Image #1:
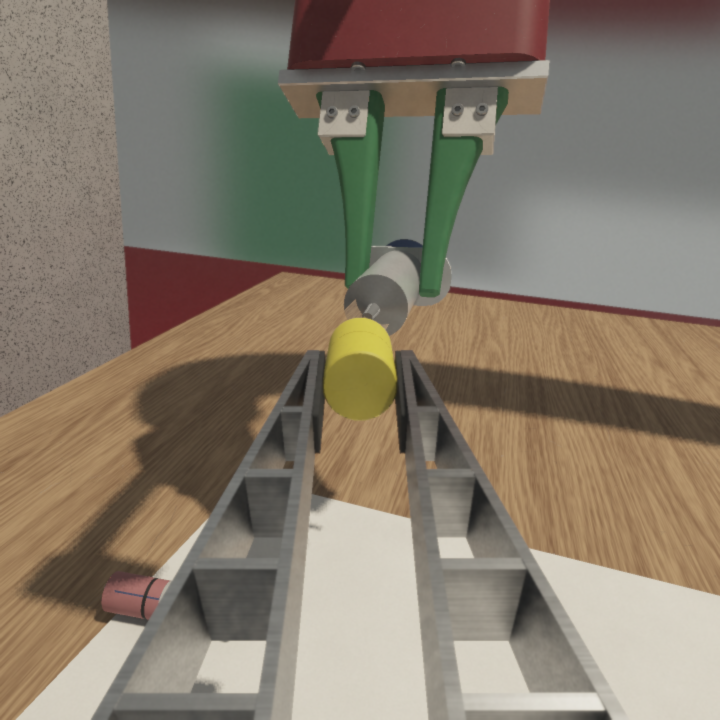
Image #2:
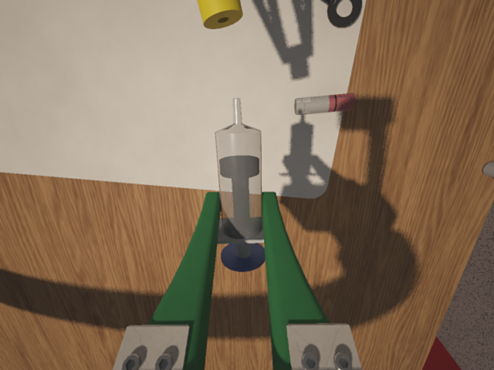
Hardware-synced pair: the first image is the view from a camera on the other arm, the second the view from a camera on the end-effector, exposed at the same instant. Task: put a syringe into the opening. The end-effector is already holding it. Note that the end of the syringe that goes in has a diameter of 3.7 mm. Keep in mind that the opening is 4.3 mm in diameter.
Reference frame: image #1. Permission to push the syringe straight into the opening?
Not yet. Tilt the syringe's back end 12.0° left, pivoting on its tip. Shift the syringe 2 mm left. Then slide it straight in.
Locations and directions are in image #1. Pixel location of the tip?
(367,318)
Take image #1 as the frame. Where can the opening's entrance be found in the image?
(359,347)
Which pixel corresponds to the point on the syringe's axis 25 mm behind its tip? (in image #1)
(382,297)
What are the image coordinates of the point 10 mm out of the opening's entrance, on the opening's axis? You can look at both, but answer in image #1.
(359,335)
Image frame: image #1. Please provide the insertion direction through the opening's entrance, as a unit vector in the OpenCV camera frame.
[0.00, 0.33, -0.94]
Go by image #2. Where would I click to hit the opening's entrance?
(223,20)
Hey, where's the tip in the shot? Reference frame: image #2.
(236,98)
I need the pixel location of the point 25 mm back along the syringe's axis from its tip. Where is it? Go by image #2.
(239,160)
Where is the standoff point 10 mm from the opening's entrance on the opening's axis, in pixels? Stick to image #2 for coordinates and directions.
(230,51)
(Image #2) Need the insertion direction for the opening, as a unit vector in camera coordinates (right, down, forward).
[-0.24, -0.91, -0.34]
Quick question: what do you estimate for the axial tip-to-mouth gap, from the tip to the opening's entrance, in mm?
26
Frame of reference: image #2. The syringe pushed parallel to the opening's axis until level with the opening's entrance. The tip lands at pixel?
(217,21)
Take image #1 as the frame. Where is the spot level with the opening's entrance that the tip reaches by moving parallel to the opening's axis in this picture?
(368,347)
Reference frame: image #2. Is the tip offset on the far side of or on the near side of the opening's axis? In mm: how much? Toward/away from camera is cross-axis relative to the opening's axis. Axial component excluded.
0 mm
